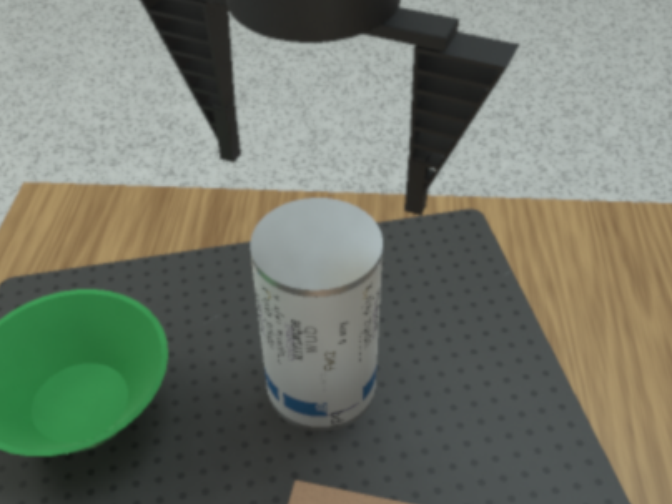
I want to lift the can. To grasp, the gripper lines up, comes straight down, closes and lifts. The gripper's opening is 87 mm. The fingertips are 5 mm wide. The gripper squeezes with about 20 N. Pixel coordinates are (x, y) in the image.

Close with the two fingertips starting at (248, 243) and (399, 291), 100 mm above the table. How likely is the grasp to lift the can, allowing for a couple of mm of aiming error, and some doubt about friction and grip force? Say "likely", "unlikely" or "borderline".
likely
